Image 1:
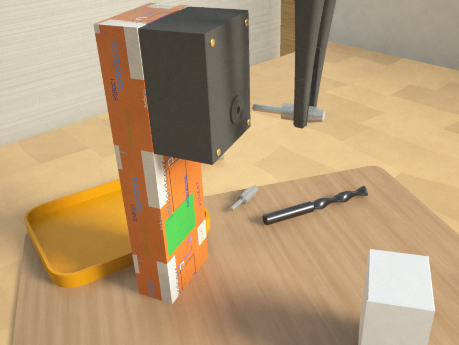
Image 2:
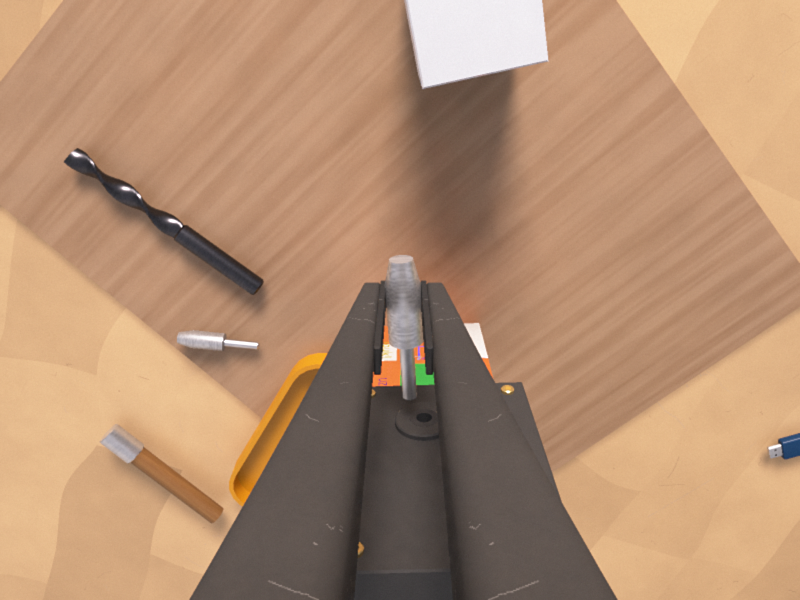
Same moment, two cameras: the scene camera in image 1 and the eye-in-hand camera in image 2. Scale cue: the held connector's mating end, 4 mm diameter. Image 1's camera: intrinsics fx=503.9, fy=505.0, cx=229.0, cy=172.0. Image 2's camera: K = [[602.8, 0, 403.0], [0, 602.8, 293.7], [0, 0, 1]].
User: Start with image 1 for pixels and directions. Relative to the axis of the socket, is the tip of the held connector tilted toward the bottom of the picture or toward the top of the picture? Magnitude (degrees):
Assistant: Down, 1°

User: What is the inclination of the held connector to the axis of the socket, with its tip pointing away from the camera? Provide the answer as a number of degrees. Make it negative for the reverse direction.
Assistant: -1

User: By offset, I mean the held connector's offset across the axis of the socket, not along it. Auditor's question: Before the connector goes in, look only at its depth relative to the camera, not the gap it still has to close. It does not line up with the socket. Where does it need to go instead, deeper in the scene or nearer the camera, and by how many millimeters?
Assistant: Nearer the camera, 2.9 mm

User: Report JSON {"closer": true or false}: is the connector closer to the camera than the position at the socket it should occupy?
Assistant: {"closer": false}
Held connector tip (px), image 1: (253, 107)
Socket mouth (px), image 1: (238, 110)
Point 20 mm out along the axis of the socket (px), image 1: (270, 114)
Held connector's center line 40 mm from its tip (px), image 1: (321, 115)
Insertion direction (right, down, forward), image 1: [-0.91, -0.18, 0.38]
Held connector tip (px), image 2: (409, 397)
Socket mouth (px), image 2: (424, 417)
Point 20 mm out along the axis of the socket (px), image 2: (422, 356)
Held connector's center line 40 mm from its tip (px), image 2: (401, 263)
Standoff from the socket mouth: 7.8 mm
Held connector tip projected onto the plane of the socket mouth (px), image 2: (410, 420)
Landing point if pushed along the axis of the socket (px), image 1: (240, 105)
